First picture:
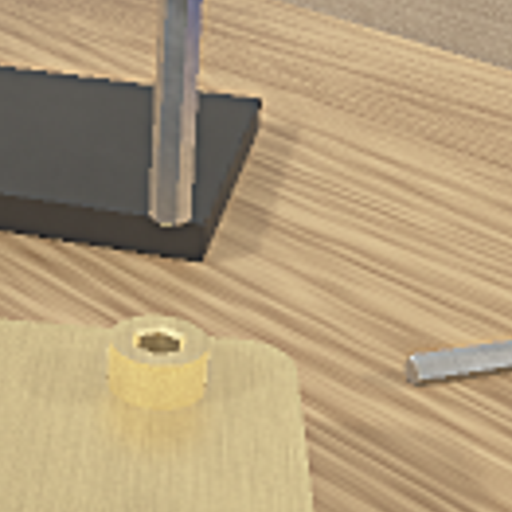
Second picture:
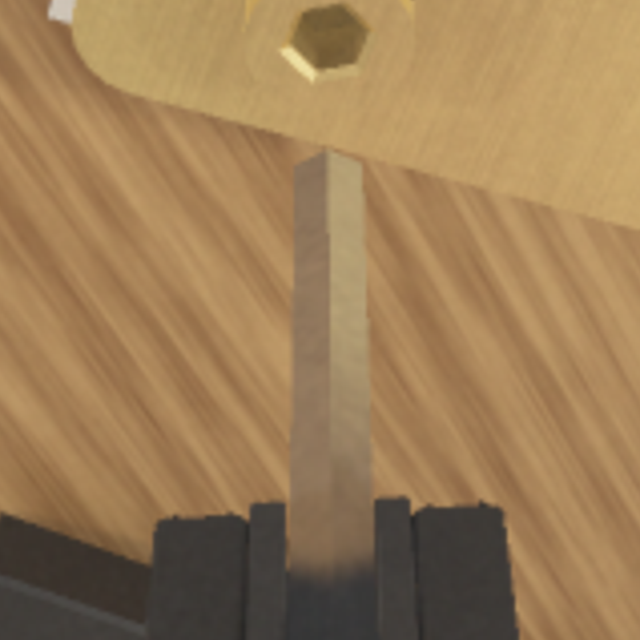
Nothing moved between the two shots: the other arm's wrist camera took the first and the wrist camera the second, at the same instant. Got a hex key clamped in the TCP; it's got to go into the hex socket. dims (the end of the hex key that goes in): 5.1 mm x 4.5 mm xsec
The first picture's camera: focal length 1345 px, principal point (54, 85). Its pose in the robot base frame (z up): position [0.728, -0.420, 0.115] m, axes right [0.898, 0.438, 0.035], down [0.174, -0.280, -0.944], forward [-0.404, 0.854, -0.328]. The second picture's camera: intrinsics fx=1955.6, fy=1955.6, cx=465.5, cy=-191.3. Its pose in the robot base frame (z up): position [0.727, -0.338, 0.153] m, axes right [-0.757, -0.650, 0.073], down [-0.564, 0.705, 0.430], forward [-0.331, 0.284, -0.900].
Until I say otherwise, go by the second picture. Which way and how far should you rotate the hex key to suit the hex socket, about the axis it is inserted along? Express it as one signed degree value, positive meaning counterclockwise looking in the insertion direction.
-20°
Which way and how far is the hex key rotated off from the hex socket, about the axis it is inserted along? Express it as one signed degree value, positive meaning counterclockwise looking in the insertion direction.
+20°
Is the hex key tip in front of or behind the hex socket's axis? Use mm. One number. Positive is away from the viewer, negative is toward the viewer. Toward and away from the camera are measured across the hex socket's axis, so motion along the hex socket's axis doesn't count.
-0.2
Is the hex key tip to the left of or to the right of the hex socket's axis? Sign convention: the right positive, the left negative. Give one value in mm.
-0.2
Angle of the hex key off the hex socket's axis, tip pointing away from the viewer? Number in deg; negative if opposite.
-4
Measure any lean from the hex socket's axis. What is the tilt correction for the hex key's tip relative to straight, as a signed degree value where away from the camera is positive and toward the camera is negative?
+4°
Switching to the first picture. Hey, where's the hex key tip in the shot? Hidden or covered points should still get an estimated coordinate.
(169, 219)
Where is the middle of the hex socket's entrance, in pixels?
(159, 339)
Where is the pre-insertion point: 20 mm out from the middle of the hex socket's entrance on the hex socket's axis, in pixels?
(169, 195)
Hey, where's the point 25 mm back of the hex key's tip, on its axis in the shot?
(179, 20)
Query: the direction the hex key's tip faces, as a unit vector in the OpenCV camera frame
[-0.02, 0.96, 0.26]
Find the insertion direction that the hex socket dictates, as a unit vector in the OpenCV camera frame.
[-0.04, 0.94, 0.33]
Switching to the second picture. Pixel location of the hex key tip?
(328, 176)
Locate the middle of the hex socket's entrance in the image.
(329, 42)
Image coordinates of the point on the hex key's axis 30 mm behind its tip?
(332, 546)
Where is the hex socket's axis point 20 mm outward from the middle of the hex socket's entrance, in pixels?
(332, 208)
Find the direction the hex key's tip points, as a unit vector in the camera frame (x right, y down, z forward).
[-0.07, -0.49, 0.87]
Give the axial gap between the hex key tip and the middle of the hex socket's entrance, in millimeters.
16.8 mm
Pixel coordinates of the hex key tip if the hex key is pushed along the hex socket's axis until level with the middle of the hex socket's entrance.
(326, 40)
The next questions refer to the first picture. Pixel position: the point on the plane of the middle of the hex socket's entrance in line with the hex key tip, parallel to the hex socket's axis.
(161, 340)
